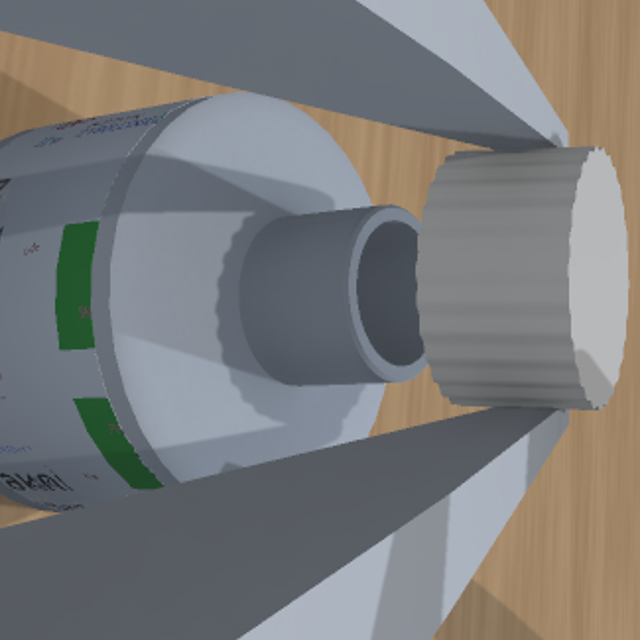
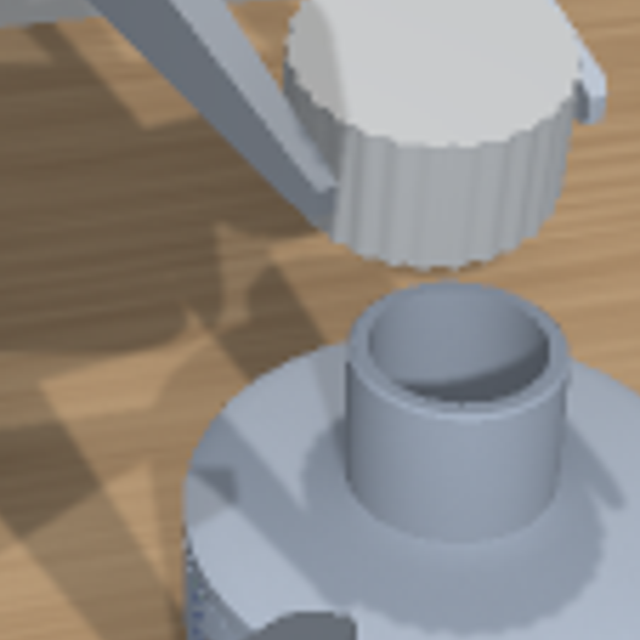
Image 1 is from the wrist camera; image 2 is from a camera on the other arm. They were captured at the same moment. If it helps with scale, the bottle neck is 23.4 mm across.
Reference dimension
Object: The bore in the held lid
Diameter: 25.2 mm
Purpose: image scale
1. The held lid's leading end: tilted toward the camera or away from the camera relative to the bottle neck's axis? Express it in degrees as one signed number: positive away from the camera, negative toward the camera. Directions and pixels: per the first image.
-10
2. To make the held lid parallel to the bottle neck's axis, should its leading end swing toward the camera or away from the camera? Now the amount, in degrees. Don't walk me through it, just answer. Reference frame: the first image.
Away, 10°
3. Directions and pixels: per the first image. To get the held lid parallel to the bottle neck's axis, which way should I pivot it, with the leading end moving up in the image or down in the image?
Down
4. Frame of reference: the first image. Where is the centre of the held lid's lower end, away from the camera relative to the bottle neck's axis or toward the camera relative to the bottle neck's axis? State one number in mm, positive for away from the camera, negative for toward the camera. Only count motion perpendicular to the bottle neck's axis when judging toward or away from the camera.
-10
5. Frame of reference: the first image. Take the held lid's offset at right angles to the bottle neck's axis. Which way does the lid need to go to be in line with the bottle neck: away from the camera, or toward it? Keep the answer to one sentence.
It needs to go away from the camera.
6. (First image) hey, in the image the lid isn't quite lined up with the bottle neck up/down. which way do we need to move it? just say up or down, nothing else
down
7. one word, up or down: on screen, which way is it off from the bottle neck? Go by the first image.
up
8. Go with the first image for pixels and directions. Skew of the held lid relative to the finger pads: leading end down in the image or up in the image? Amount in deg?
0°
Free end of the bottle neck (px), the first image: (399, 293)
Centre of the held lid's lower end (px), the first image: (464, 278)
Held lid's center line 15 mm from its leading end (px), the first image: (589, 278)
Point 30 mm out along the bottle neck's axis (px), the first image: (611, 276)
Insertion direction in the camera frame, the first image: [-0.89, 0.08, 0.44]
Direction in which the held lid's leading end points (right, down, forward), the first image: [-0.96, 0.01, 0.28]
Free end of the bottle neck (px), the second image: (458, 344)
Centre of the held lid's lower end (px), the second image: (421, 166)
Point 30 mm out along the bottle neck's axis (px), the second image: (474, 98)
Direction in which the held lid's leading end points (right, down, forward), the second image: [-0.03, 0.76, 0.65]
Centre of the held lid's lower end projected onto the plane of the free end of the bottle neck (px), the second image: (416, 289)
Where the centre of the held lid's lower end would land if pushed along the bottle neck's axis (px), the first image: (351, 287)
